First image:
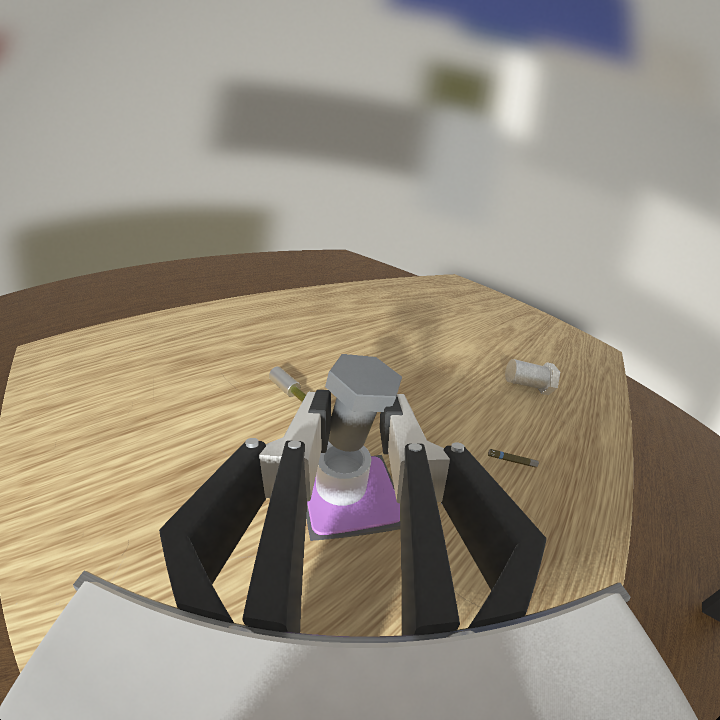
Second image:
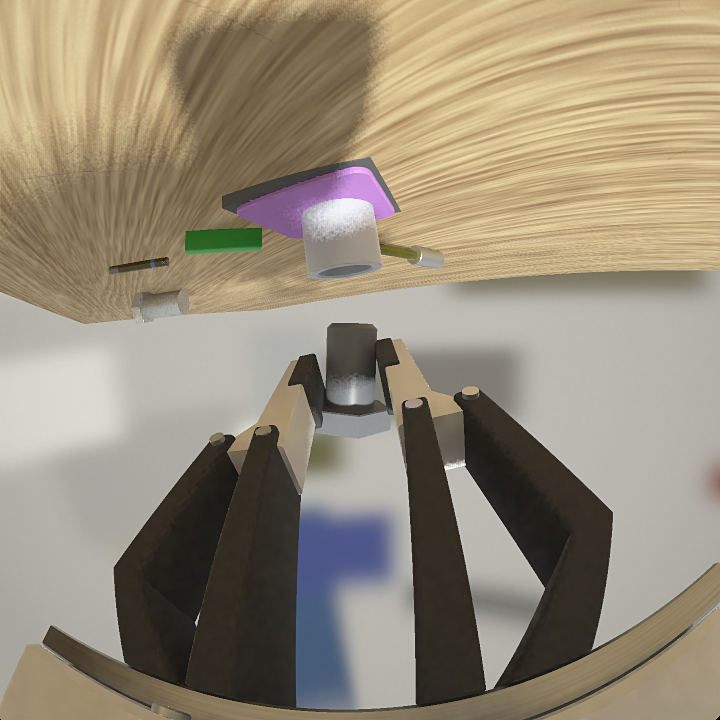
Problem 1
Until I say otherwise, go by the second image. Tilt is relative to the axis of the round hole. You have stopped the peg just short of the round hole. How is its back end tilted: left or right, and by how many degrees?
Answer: Left, 10°

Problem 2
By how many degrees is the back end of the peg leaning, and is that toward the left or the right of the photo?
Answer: 10°, toward the left.

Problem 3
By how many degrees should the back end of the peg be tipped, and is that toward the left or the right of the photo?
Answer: 10°, toward the right.

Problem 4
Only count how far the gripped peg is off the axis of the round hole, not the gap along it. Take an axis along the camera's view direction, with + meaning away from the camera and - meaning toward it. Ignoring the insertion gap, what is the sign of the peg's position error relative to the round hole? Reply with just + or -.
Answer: -

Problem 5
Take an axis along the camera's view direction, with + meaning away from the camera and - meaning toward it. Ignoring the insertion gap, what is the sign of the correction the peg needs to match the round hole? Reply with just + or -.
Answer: +

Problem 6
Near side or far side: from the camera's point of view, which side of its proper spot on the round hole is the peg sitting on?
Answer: Near side
